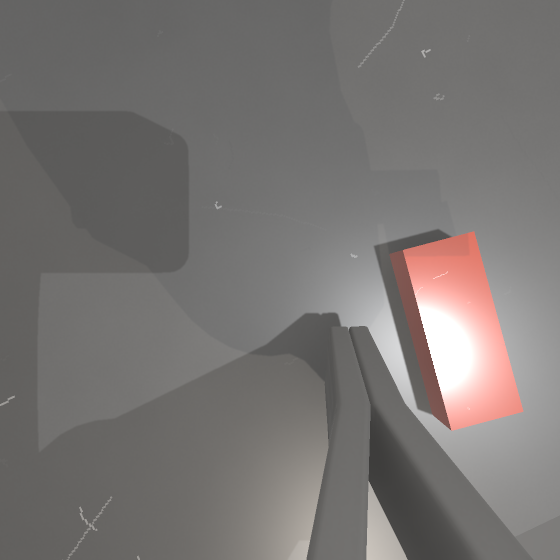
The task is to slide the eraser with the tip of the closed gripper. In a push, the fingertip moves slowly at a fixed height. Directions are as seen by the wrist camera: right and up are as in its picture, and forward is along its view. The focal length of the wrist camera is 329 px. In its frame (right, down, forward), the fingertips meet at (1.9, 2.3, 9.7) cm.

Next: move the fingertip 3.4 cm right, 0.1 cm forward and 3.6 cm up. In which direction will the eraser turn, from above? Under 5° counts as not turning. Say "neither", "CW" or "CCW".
CW
